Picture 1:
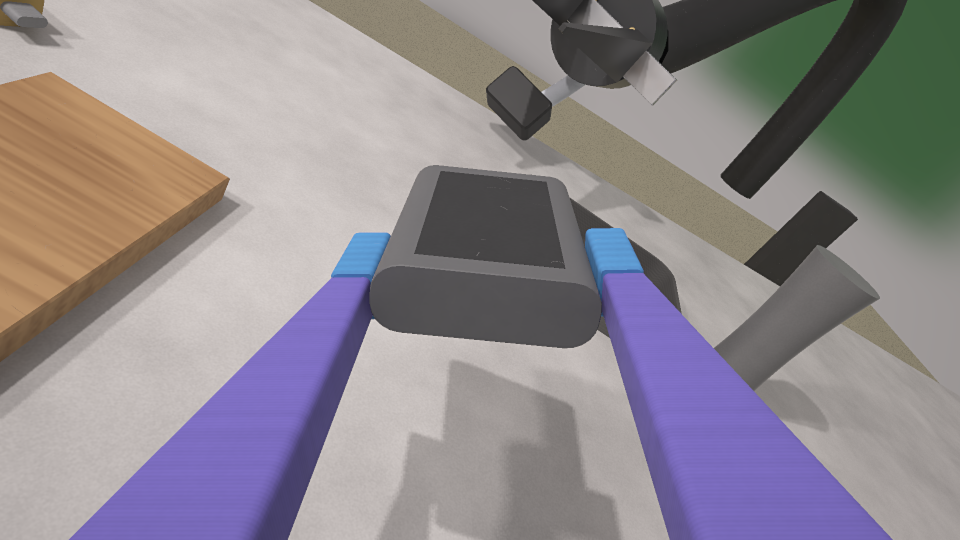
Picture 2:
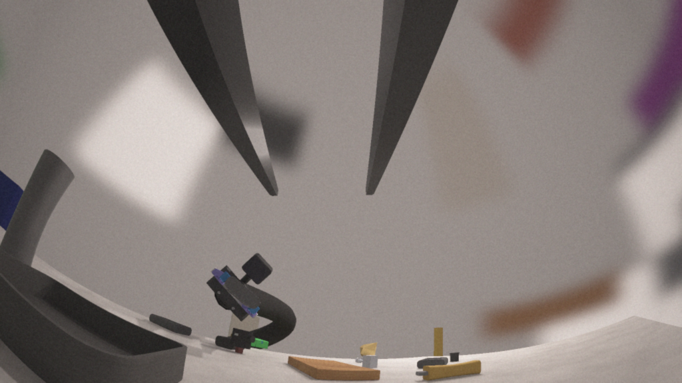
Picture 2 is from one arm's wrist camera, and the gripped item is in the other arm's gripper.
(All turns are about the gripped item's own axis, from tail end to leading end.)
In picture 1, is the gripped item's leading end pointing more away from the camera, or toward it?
away
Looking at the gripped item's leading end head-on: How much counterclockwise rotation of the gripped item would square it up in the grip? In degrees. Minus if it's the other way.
-7.3
